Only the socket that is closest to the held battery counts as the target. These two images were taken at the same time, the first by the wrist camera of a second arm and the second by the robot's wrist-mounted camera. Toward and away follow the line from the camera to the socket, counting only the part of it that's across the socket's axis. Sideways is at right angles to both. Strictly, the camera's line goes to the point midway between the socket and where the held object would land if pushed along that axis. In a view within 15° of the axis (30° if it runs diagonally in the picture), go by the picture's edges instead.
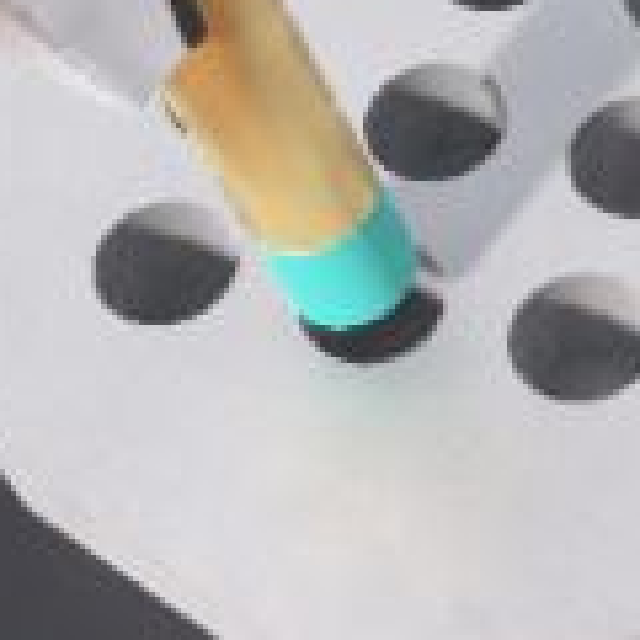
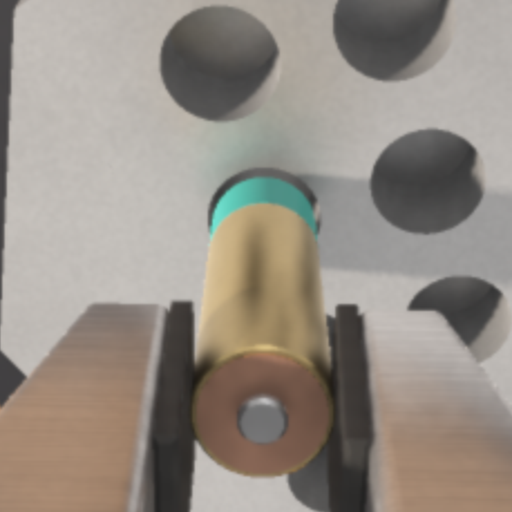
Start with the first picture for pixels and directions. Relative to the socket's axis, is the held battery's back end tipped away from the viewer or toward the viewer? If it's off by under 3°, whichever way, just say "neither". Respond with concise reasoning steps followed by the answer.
If it were straight, the held battery would be seen about 36° from end-on
It's seen about 44° from end-on
Its back end leans 44 - 36 = 8° away from the viewer, so its tip points toward the viewer
Final answer: away
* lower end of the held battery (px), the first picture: (355, 275)
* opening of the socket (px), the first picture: (372, 299)
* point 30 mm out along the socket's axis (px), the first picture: (273, 59)
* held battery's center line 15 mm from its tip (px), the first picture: (281, 148)
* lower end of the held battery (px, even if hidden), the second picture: (263, 226)
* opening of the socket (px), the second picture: (264, 219)
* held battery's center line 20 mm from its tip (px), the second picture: (263, 296)
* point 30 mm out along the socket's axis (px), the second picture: (259, 380)
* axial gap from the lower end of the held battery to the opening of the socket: 3.0 mm
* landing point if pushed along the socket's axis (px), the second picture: (264, 213)
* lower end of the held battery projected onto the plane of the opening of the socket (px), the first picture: (364, 296)
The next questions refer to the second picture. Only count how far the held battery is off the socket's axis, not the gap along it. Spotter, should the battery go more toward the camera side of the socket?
No
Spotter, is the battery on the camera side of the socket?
Yes
